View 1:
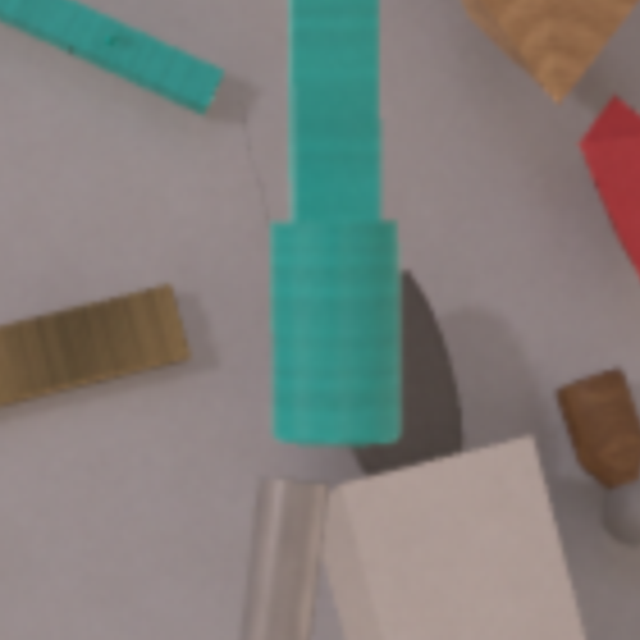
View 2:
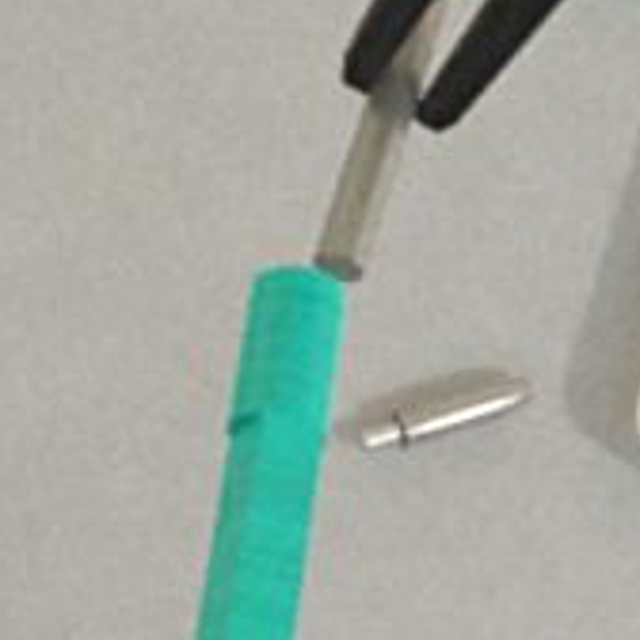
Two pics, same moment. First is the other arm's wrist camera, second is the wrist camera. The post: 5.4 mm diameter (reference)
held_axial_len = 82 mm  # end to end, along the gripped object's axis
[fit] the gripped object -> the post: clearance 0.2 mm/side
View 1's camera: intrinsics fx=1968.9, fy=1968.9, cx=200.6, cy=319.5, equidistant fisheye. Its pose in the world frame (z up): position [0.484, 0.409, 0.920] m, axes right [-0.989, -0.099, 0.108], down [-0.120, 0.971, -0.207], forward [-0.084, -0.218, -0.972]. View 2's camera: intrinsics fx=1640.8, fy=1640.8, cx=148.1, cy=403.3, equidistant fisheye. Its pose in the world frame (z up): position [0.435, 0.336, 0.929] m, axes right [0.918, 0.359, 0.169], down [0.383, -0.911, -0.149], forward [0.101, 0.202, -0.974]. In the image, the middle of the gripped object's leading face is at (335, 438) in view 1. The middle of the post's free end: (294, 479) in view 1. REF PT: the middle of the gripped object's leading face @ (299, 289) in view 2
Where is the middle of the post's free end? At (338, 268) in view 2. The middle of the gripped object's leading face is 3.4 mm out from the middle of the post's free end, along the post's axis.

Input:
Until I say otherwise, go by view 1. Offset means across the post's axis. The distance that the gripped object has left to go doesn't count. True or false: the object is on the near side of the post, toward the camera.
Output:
False

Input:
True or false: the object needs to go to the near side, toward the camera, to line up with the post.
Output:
True

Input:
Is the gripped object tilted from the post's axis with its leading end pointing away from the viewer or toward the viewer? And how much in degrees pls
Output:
Away, 6 deg

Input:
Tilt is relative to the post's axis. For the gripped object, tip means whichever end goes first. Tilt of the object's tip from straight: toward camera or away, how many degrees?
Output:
Away, 6°

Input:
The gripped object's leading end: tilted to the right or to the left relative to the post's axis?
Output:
Right

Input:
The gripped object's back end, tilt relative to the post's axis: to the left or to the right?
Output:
Left
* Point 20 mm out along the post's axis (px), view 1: (325, 213)
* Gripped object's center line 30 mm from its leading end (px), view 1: (332, 38)
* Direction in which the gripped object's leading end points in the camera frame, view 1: [0.01, 1.00, 0.06]
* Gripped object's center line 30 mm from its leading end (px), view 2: (254, 569)
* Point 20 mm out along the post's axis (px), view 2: (280, 444)
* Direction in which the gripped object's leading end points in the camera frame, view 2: [0.17, -0.88, 0.43]
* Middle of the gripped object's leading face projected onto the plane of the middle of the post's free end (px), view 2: (308, 260)
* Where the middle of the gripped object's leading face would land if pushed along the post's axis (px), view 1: (330, 483)
